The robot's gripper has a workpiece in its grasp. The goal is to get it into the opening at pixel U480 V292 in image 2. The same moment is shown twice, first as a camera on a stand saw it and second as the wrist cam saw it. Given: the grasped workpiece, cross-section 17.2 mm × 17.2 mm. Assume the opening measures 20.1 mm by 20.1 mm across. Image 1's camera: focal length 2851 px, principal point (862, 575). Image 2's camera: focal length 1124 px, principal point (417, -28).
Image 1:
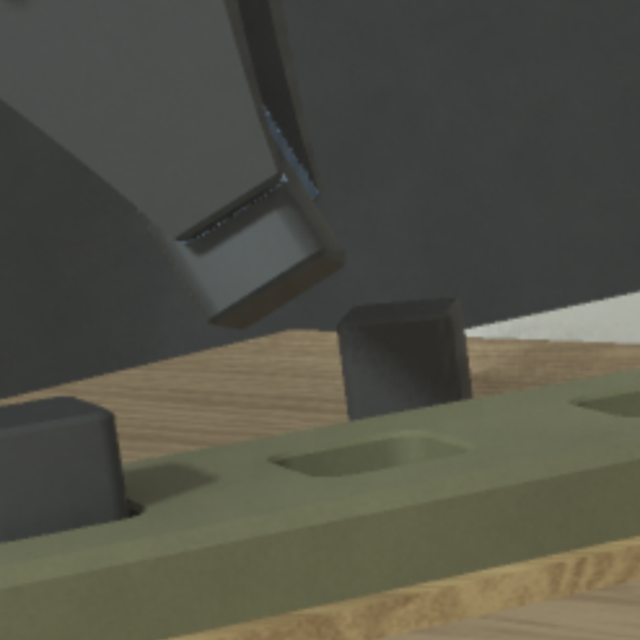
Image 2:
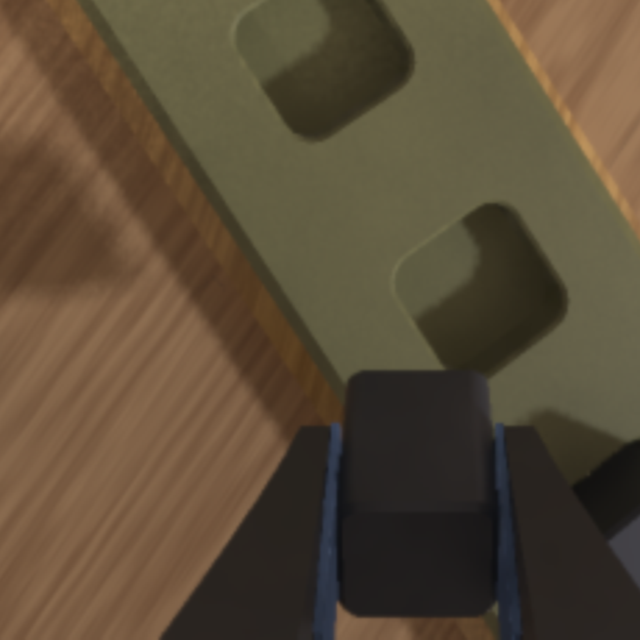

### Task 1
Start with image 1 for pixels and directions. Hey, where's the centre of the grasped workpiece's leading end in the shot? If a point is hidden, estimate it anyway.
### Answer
(281, 294)
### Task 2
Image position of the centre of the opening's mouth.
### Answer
(371, 452)
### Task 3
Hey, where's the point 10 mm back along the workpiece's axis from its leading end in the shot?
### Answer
(238, 225)
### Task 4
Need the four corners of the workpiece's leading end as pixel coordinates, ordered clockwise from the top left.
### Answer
(212, 325), (321, 256), (348, 264), (243, 330)
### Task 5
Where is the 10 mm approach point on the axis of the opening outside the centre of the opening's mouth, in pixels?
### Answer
(361, 371)
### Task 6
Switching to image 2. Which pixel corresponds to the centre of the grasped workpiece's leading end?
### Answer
(417, 420)
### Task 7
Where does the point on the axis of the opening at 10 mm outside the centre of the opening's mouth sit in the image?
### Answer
(500, 307)
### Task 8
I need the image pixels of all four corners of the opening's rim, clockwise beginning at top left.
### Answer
(383, 275), (500, 191), (575, 308), (461, 394)
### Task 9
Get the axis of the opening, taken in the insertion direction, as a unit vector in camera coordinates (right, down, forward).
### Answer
[-0.20, 0.07, 0.98]
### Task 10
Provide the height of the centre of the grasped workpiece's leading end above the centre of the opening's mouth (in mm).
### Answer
18
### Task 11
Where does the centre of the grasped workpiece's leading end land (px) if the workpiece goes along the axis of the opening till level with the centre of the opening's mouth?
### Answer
(390, 378)
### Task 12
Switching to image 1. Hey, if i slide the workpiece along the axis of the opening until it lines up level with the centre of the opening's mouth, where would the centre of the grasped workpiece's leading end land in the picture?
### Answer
(301, 438)
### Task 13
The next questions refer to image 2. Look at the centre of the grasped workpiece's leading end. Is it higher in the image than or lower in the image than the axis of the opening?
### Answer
lower
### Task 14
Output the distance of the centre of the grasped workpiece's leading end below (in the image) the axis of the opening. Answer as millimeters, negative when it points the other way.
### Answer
+11
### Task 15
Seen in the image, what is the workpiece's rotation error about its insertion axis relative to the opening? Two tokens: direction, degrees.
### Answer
clockwise 30
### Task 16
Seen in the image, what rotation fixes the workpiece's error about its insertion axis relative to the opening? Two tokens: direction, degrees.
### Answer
anticlockwise 30
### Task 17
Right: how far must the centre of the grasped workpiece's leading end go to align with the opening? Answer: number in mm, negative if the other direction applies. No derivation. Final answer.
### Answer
+13
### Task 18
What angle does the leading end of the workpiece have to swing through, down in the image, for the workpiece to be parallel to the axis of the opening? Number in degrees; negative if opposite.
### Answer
+27
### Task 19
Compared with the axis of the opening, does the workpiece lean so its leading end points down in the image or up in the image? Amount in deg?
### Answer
27° up
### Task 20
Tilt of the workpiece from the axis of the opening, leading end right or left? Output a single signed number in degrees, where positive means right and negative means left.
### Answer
+10
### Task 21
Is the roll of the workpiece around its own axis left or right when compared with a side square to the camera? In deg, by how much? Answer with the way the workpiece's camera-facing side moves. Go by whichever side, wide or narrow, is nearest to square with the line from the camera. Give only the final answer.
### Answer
0°
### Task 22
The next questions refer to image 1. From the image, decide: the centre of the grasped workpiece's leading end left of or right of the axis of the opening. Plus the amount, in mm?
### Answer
8 mm left
